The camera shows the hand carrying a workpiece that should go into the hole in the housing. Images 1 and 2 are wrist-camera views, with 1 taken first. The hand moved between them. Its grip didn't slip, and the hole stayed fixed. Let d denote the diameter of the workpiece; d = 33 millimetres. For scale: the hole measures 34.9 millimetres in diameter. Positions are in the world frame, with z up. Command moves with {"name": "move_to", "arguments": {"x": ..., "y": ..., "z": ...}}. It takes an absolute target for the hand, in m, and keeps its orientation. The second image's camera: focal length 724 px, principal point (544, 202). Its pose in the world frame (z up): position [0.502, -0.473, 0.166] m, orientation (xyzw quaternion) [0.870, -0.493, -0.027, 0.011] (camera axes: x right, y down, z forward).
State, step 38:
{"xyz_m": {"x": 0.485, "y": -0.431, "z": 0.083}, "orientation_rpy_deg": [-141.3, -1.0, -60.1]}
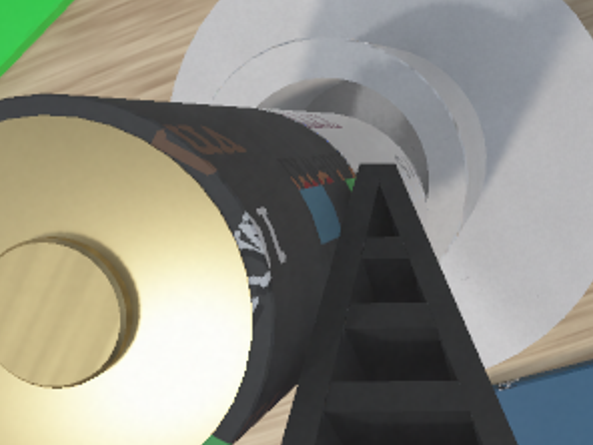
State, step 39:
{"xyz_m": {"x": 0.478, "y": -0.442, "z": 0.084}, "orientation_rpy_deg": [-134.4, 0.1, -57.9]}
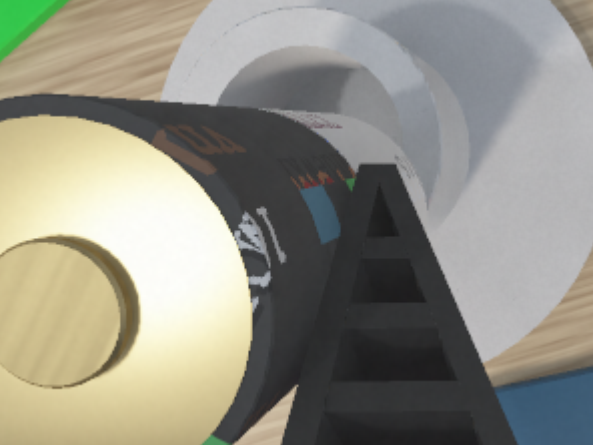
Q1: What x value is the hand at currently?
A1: 0.478 m

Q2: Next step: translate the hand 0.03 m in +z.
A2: {"name": "move_to", "arguments": {"x": 0.478, "y": -0.442, "z": 0.114}}

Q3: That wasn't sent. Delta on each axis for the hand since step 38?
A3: {"x": -0.007, "y": -0.011, "z": 0.001}
